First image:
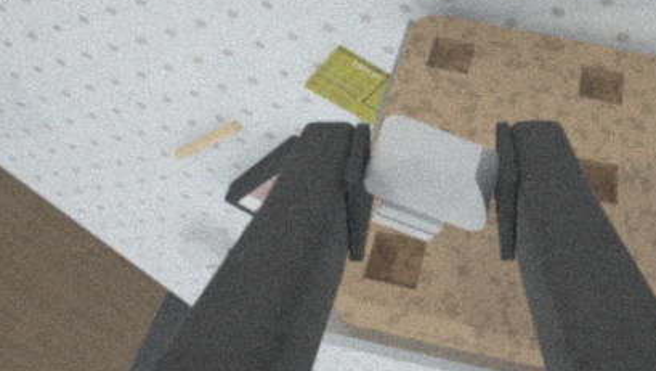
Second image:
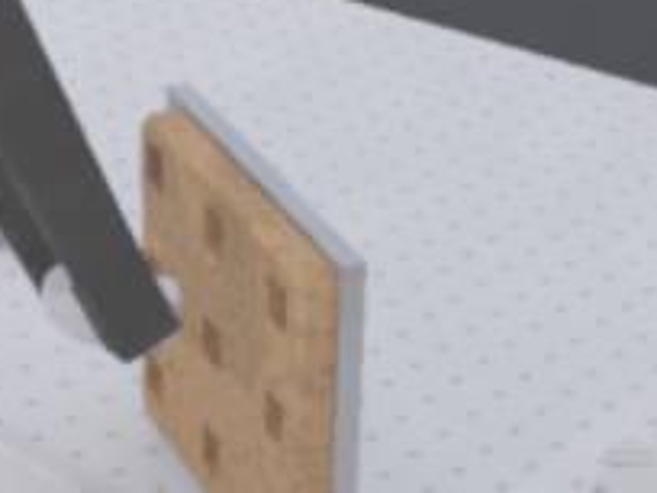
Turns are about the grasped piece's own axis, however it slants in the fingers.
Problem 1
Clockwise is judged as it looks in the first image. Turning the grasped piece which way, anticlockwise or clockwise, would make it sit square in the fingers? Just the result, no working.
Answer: Anticlockwise
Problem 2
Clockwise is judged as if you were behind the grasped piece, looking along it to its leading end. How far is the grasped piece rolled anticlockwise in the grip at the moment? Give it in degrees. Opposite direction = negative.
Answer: -17
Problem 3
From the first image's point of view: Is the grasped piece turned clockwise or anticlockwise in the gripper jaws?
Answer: Clockwise
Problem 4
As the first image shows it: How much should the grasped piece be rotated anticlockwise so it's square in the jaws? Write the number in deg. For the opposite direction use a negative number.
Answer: 17
